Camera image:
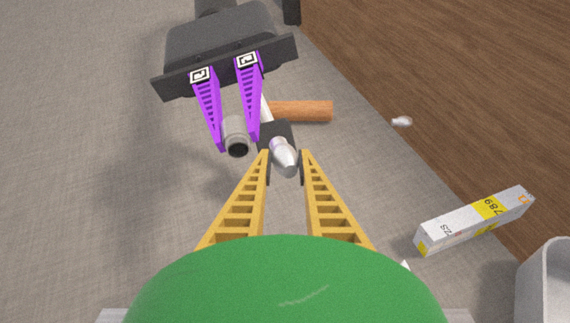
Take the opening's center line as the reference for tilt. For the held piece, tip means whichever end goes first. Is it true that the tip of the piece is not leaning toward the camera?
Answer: Yes
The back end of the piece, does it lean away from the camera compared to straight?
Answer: No
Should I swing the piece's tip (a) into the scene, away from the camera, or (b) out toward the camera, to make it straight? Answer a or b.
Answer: b
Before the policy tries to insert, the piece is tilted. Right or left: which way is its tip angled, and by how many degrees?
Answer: Left, 5 degrees
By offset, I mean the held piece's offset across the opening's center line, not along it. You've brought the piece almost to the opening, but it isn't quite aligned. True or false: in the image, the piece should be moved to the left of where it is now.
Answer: True
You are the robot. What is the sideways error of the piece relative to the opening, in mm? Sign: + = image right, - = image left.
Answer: +24.7 mm
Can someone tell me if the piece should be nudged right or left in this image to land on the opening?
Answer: It should be nudged left.
